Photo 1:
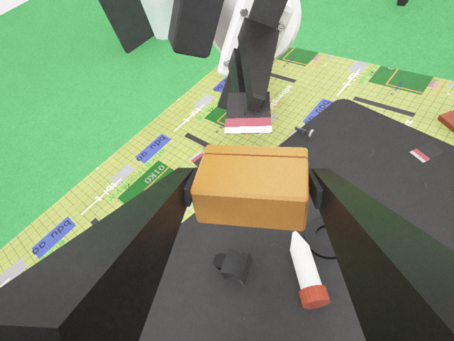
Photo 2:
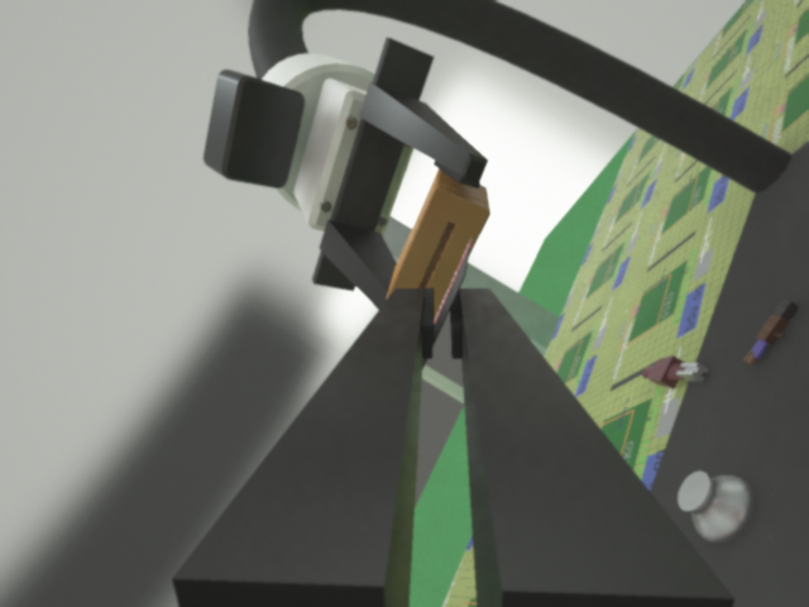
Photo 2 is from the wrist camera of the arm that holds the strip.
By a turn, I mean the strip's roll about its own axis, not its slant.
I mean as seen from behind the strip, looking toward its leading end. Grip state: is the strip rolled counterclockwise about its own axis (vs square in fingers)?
No
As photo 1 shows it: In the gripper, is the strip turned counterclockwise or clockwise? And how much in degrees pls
23° counterclockwise
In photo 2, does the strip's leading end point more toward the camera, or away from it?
Away
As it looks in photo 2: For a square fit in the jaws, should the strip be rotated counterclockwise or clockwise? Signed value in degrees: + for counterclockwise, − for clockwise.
23
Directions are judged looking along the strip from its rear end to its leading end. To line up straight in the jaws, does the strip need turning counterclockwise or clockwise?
Counterclockwise
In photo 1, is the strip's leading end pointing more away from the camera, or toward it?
Toward
